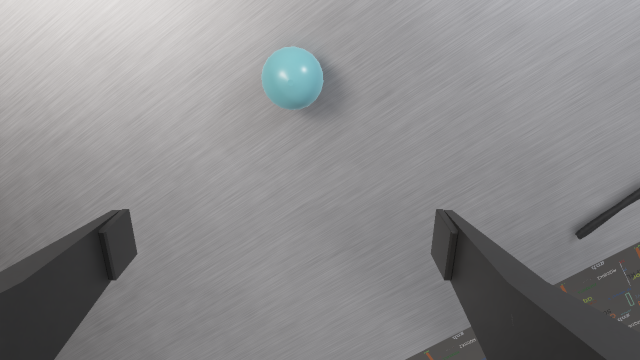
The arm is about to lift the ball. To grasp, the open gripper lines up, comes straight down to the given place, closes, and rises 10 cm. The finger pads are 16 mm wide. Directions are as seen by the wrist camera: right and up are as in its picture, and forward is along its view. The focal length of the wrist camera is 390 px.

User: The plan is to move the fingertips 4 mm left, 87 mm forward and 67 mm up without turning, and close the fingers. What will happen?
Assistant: It's held firmly, and lifts cleanly.

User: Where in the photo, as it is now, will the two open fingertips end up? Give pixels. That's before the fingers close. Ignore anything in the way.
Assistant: [206, 83] and [378, 84]

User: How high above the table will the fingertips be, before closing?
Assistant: 19 mm

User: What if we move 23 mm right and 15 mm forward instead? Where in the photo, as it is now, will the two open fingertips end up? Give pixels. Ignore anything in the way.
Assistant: [221, 225] and [486, 225]

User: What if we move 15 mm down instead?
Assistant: [134, 281] and [432, 281]

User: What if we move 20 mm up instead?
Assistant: [134, 165] and [432, 165]
